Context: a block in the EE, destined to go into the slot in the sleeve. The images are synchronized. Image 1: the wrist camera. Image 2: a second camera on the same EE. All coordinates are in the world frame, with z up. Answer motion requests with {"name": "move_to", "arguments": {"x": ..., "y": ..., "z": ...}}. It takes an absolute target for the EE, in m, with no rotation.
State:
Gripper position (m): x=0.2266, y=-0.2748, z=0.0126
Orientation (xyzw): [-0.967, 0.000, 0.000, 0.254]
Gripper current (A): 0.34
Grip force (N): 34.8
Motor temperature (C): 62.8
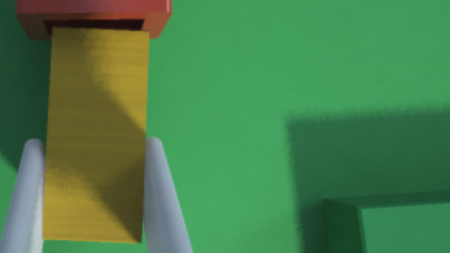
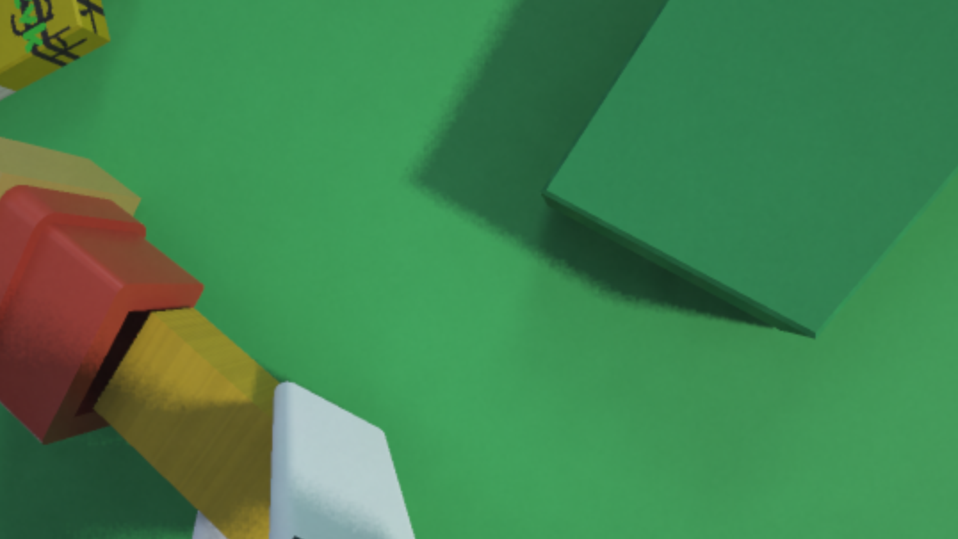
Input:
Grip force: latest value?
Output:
34.8 N
